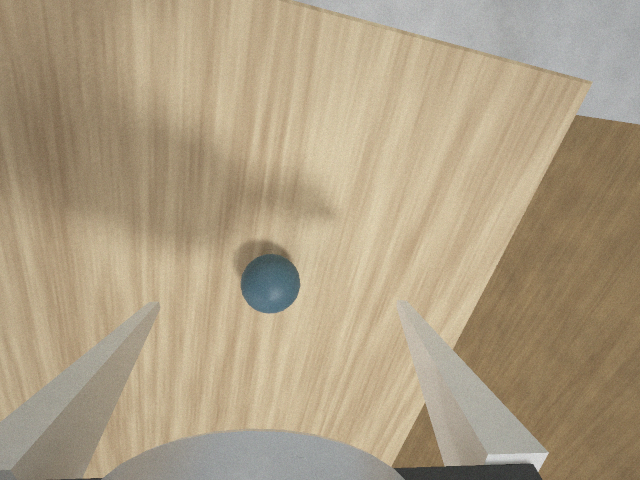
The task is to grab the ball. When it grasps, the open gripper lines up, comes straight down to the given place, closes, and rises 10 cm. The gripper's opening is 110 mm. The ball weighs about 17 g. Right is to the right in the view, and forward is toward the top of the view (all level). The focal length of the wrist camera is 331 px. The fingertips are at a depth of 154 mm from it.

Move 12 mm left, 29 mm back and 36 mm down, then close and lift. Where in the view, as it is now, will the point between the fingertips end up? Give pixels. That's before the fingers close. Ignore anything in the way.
(267, 305)

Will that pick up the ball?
No.

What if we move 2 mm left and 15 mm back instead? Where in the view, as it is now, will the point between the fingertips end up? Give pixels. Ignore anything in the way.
(277, 329)

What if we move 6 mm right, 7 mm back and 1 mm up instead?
(294, 317)

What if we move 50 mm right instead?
(387, 300)

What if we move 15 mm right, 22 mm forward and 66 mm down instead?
(309, 207)
